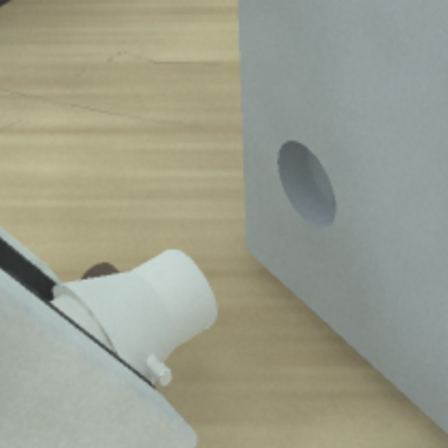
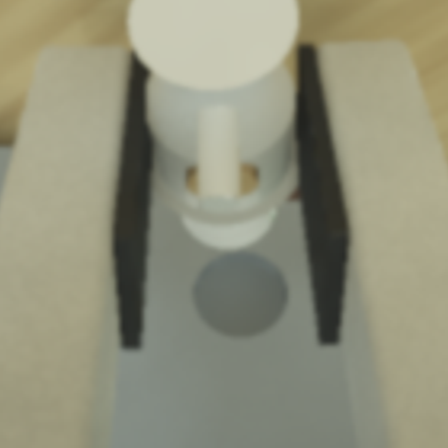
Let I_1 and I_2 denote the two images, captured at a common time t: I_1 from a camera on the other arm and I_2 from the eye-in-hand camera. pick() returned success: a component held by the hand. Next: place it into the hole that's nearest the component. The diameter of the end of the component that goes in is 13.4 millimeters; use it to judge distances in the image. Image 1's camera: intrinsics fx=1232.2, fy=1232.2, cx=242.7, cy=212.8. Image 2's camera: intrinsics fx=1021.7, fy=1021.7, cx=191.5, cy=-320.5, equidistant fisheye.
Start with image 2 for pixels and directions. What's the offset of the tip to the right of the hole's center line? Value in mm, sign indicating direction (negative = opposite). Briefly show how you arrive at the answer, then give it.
Tip at [228, 208], hole at [240, 294]
Gap along the axis ≈ 23.6 mm
Pushed straight in, it lands at [226, 255]
Its miss has a component of 16.9 px to the left
Scale that way ≈ 6.21 px/mm
Offset = 16.9 / 6.21 = 2.7 mm
Answer: -2.7

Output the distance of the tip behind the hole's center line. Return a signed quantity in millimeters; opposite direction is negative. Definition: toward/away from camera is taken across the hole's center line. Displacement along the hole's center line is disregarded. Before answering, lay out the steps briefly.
Image 2: tip at [228, 208], hole at [240, 294]
Image 1: tip at [192, 285], hole at [306, 185]
Let g be the gap along the axis, d the offset away from image 2's camera, and s the offset to the right in image 2
s ≈ -2.7 mm
In image 2 it looks 12.6 mm out along the axis: 0.26 g + 0.96 d + 0.03 s = 12.6
In image 1 it looks 22.4 mm out along the axis: 0.88 g + 0.37 d + 0.31 s = 22.4
Solving: g = 23.5 mm, d = 6.8 mm
Answer: +6.8

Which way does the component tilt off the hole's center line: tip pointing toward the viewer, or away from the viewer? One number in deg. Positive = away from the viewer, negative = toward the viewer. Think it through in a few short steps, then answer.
If it were straight, the component would be seen about 20° from end-on
It's seen about 23° from end-on
Its back end leans 23 - 20 = 3° away from the viewer, so its tip points toward the viewer
Answer: -3

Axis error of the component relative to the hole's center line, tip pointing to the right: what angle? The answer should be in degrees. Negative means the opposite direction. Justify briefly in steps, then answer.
Tip at [228, 208]
50 mm back along its center line: [213, 21]
If it were straight, that would be at [234, 43]
The difference has a component of 23.1 px to the left
At about 9.66 px/mm, that's 23.1 / 9.66 = 2.4 mm
Its back end leans asin(2.4 / 50) = 3° that way, so its tip points to the right
Answer: +3

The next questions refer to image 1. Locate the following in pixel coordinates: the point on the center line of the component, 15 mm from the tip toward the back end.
[110, 334]

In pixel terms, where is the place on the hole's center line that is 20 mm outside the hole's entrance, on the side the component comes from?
[201, 235]

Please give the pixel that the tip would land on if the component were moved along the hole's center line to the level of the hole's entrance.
[314, 225]

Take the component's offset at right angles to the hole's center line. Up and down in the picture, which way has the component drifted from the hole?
Down
